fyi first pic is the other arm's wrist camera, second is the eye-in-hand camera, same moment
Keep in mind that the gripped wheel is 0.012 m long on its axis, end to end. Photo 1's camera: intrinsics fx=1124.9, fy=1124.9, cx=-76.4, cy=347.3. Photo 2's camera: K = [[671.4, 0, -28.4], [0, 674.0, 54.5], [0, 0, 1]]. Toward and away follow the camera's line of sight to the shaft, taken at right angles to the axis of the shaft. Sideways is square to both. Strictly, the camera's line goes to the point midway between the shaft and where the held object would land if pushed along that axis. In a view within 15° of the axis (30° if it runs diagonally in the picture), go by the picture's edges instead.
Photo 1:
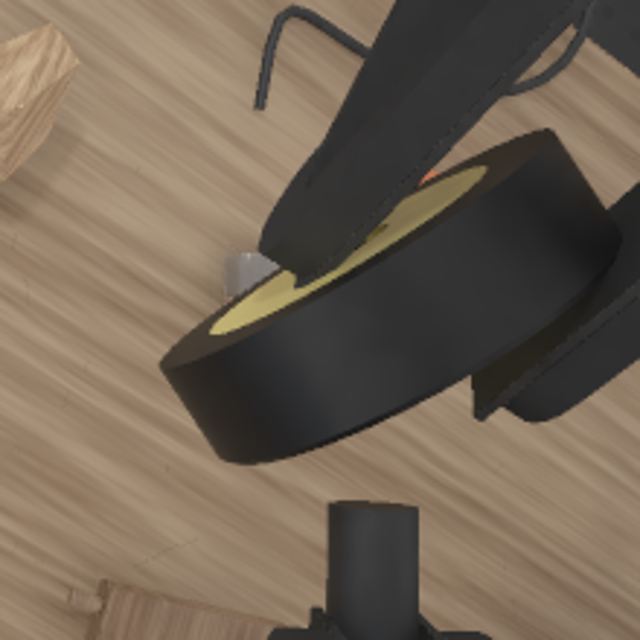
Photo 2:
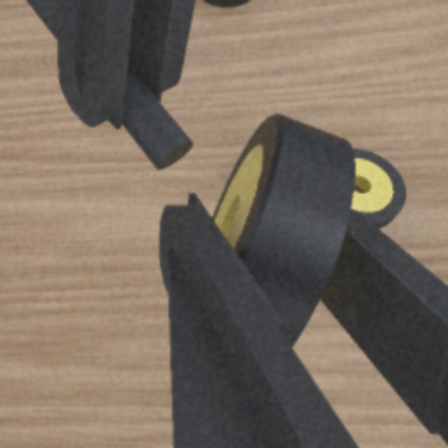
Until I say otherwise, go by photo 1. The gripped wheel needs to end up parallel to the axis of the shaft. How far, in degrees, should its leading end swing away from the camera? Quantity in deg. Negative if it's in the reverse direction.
-15
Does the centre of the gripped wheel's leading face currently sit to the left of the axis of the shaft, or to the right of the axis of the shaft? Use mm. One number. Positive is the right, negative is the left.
3.1
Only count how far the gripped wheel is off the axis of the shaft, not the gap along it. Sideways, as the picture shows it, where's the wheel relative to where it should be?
Too far right
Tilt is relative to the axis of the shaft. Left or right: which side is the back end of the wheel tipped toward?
Left
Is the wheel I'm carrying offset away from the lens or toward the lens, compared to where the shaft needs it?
It's offset toward the lens.
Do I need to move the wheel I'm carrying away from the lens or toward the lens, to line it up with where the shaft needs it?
I need to move it away from the lens.
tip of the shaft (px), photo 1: (372, 505)
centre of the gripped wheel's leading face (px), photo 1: (406, 351)
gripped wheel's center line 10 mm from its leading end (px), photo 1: (351, 268)
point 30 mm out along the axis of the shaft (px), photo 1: (375, 213)
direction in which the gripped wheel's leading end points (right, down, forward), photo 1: [0.55, 0.84, -0.01]
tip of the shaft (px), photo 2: (175, 156)
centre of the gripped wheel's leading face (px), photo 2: (227, 222)
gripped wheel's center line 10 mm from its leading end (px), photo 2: (284, 247)
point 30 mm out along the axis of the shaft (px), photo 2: (286, 294)
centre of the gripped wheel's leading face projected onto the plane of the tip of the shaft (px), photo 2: (171, 152)
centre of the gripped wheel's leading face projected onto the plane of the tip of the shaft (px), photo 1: (405, 509)
